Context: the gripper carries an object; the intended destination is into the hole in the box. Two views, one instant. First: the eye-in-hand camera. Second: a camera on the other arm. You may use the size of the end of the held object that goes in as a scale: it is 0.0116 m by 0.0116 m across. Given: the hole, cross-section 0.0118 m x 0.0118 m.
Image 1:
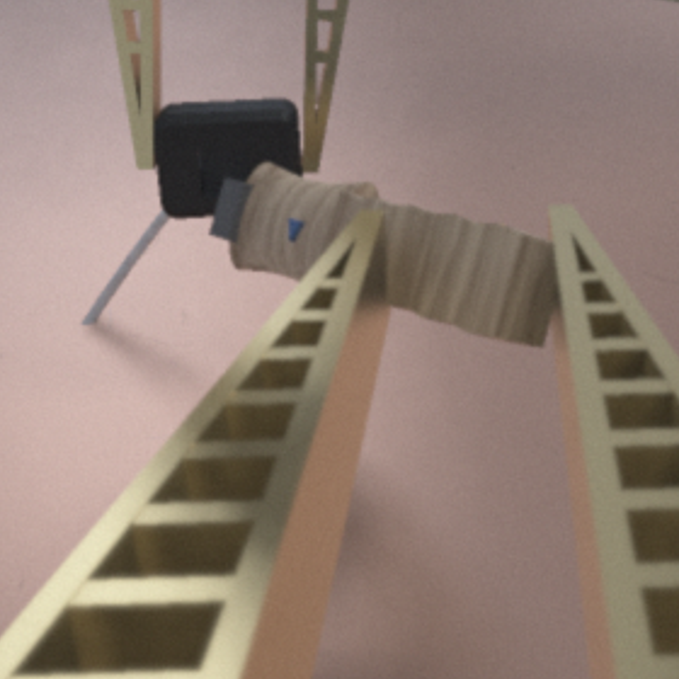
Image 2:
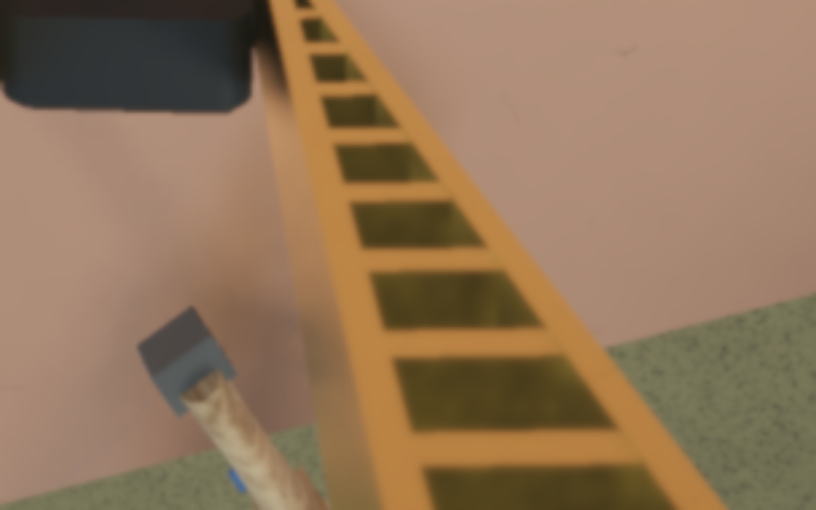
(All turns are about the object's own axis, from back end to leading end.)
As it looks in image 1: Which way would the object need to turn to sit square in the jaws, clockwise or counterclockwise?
counterclockwise
